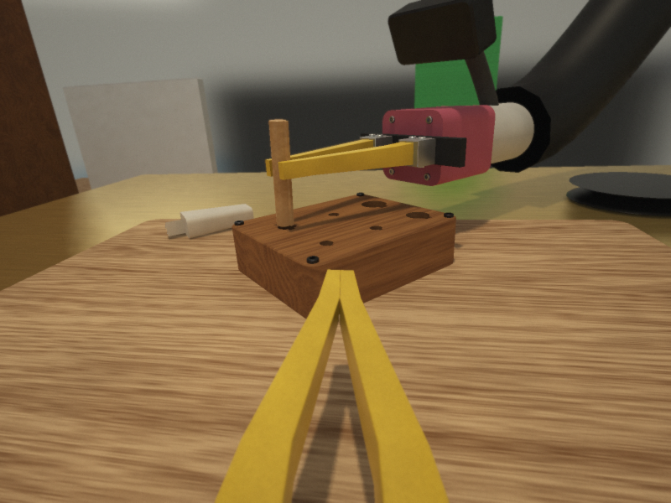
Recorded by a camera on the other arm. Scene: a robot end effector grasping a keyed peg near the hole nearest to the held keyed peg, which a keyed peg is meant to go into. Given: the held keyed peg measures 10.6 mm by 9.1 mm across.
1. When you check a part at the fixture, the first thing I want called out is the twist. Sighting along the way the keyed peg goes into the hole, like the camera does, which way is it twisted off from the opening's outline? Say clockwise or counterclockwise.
counterclockwise
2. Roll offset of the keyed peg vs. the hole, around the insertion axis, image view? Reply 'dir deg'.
ccw 28
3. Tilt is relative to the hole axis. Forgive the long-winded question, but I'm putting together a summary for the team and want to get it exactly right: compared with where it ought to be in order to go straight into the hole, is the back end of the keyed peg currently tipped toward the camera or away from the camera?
Toward
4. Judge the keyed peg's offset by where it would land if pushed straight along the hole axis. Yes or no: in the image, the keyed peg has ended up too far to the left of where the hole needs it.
Yes
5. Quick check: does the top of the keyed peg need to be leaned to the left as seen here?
Yes.
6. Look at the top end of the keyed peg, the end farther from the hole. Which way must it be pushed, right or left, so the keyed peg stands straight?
Left
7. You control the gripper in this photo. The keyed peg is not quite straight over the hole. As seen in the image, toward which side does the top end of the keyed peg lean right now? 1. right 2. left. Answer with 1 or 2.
1
